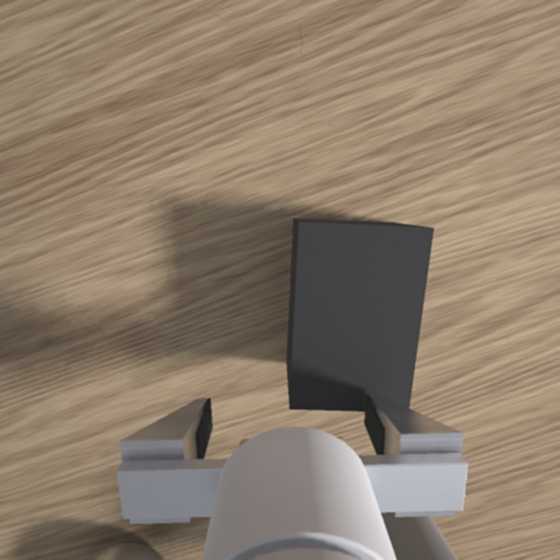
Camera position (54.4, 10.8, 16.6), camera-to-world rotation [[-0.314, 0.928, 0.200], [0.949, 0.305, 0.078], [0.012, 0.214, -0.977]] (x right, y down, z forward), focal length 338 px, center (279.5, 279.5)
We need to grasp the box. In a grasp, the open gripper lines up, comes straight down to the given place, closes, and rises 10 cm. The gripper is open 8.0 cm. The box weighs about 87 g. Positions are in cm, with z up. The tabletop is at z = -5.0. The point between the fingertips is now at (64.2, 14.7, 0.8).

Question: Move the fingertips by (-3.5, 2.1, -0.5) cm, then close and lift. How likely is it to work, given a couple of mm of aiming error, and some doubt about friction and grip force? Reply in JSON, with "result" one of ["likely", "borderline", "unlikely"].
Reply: {"result": "borderline"}

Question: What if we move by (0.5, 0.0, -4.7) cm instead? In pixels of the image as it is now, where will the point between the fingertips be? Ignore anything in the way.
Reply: (283, 374)
